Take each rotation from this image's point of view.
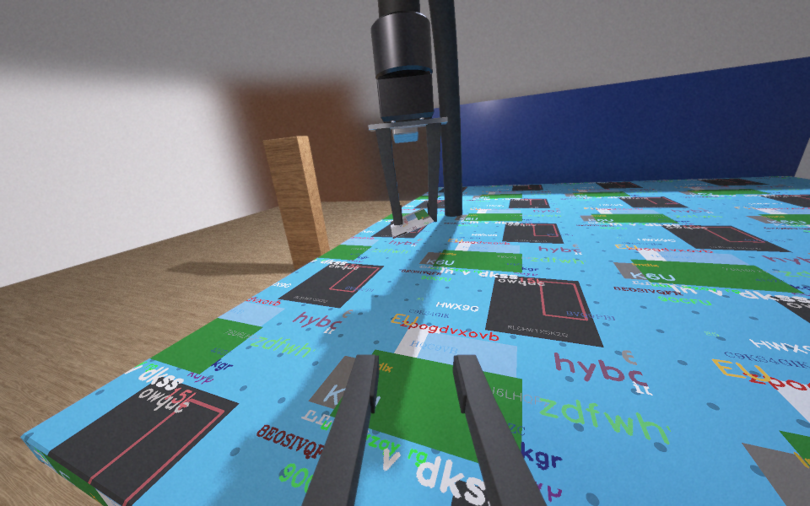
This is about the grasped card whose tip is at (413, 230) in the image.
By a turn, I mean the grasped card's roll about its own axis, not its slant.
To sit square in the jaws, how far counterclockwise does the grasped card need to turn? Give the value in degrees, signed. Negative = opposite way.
-17
